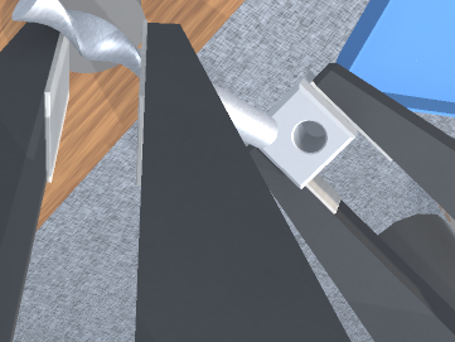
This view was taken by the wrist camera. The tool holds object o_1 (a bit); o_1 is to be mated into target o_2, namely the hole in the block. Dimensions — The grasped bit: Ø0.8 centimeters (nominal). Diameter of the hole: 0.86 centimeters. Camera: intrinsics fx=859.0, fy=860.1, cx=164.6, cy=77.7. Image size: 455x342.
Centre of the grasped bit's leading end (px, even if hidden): (264, 132)
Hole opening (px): (309, 137)
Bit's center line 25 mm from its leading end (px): (207, 100)
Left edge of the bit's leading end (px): (253, 133)
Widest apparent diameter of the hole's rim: 33 px
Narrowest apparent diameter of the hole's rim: 32 px
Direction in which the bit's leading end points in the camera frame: [0.58, 0.32, 0.75]
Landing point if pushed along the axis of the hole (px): (280, 111)

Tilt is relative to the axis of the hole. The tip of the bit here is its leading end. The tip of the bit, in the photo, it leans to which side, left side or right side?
right

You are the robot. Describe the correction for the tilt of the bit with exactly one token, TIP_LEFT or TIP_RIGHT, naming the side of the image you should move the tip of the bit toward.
TIP_LEFT

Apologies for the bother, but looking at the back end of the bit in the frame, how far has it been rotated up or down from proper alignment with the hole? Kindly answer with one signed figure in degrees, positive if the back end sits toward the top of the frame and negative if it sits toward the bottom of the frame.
+26°

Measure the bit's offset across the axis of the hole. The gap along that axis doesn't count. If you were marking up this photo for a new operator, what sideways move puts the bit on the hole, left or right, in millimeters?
Right, 7.7 mm

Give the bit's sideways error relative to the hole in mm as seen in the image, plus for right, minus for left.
-7.7 mm

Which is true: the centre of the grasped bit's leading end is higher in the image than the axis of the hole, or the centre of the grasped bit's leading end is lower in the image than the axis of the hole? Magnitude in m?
0.0063 m higher

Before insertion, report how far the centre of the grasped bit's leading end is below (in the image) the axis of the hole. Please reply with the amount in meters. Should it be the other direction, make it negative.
-0.0063
